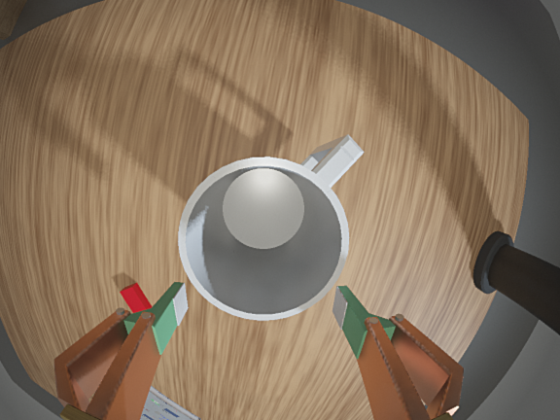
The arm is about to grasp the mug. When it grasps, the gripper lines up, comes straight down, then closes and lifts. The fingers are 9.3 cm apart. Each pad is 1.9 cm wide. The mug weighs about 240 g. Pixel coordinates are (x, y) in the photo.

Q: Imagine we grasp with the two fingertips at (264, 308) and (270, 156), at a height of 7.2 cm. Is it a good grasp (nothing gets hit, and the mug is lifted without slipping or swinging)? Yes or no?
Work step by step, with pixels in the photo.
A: Way in: clear.
The fingers overlap it by 3.1 cm from their tips.
Width at the pads: 7.6 cm
Once gripped, the pads press on it head-on.
Weight: about 240 g
Center of mass: (269, 213), 0.6 cm horizontally from the middle of where it's gripped
The pads can hold that.
Answer: Yes
